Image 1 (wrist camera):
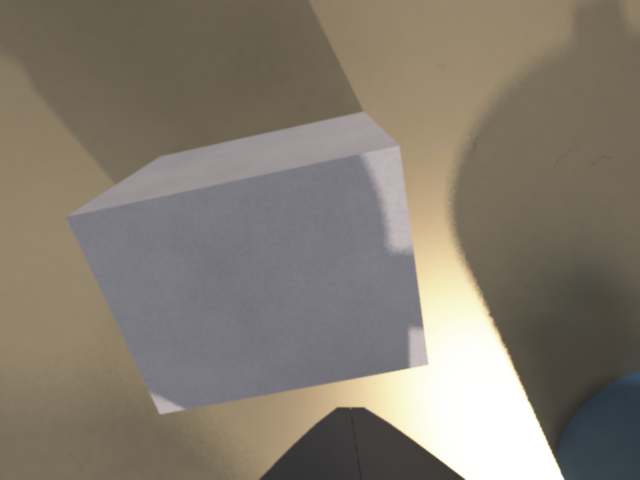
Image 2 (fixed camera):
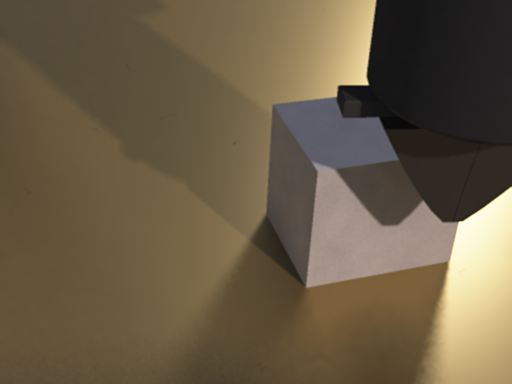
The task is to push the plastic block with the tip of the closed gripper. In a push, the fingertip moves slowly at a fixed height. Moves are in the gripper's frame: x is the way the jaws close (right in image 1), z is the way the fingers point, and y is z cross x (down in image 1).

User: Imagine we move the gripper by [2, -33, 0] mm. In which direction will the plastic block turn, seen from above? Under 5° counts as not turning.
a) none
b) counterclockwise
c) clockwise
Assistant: b

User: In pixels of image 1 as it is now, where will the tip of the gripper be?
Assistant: [361, 309]

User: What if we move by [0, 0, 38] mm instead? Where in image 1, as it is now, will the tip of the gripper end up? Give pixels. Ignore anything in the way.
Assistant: [340, 332]

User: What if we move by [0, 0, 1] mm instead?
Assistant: [349, 410]
